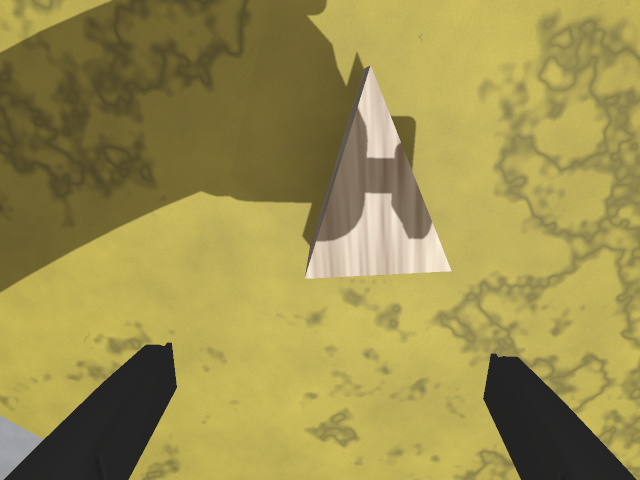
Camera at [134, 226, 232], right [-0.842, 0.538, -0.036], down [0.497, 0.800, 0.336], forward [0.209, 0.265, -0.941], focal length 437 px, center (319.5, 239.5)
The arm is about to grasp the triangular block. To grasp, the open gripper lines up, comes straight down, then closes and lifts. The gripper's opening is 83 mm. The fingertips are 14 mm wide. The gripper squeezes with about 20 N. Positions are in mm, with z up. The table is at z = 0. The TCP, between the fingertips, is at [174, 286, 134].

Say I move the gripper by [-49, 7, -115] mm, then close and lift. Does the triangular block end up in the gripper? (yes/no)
no

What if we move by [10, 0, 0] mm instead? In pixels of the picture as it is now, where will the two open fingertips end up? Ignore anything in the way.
[147, 380] and [453, 391]

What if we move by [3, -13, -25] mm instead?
[168, 290] and [433, 298]

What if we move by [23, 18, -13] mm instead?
[169, 412] and [430, 422]

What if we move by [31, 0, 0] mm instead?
[90, 413] and [383, 424]
